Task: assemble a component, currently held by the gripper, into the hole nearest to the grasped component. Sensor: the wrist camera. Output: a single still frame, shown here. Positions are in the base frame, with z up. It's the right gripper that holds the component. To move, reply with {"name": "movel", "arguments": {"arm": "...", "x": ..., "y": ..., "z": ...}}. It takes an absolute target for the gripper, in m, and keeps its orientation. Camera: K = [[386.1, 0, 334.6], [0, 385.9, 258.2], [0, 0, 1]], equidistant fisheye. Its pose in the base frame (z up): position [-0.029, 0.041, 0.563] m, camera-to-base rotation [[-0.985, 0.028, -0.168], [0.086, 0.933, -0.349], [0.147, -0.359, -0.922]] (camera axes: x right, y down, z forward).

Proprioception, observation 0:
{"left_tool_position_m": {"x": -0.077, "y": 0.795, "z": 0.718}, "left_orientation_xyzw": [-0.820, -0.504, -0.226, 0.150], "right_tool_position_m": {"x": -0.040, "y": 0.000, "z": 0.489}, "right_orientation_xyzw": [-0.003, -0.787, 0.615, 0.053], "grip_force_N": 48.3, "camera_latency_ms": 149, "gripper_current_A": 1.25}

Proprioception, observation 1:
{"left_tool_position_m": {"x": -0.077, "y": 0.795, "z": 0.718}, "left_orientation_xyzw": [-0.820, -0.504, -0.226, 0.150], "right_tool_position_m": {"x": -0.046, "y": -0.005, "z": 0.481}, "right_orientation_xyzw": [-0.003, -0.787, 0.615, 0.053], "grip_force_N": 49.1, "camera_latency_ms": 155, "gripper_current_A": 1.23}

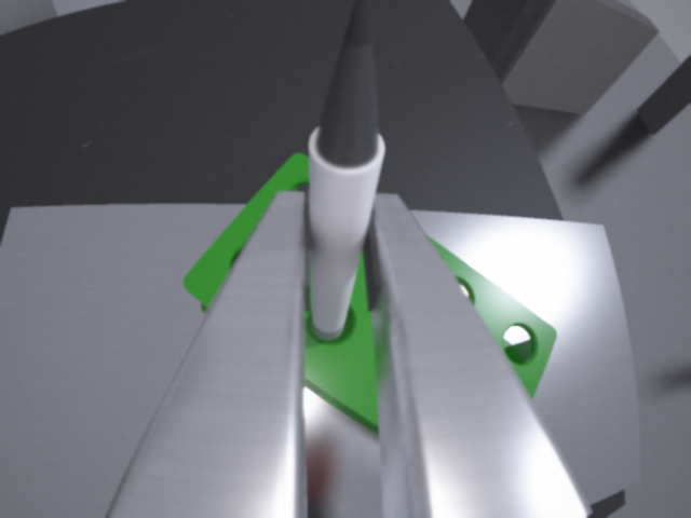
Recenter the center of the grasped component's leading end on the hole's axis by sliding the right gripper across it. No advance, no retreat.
{"name": "movel", "arguments": {"arm": "right", "x": -0.048, "y": -0.008, "z": 0.481}}

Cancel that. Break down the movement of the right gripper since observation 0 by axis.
{"x": -0.006, "y": -0.005, "z": -0.008}
